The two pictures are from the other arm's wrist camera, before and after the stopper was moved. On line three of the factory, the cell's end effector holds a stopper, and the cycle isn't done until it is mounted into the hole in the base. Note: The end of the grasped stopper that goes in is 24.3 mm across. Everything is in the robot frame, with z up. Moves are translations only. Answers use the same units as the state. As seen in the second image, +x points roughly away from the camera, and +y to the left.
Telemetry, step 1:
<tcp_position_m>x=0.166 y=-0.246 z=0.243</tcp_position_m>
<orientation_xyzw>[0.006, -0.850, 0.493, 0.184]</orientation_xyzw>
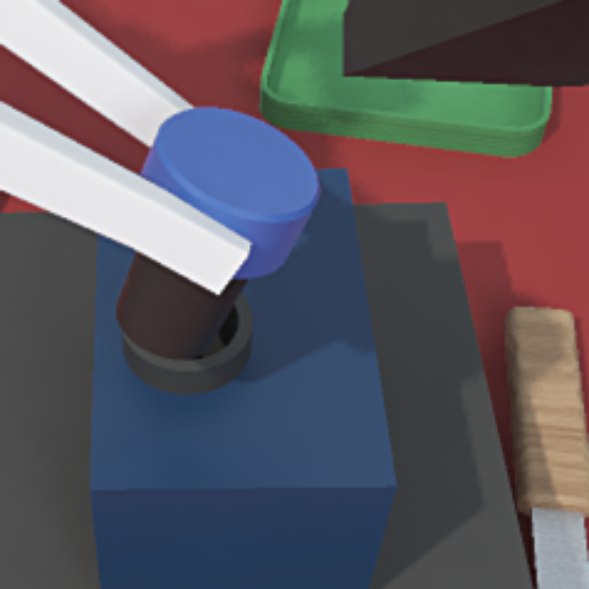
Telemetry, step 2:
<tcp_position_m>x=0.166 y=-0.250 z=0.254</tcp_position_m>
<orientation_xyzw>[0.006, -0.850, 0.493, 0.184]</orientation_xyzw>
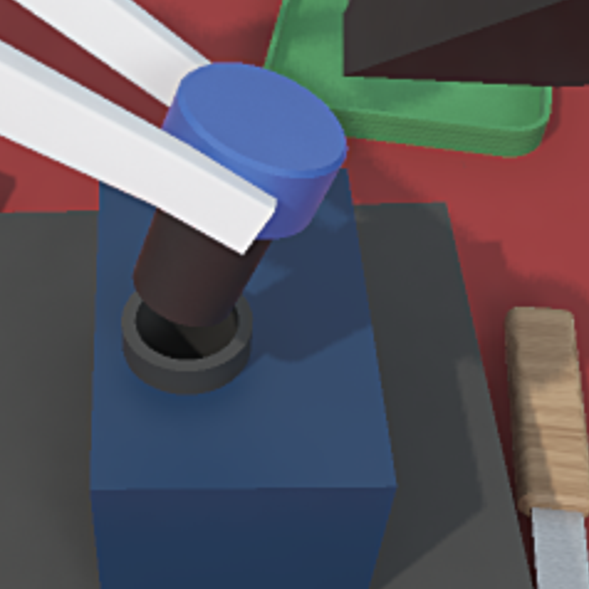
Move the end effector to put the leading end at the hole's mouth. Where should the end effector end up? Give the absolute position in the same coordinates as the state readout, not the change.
x=0.184 y=-0.251 z=0.223

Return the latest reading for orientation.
[0.006, -0.850, 0.493, 0.184]

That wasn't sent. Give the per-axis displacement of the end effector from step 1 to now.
x=0.000 y=-0.004 z=0.011
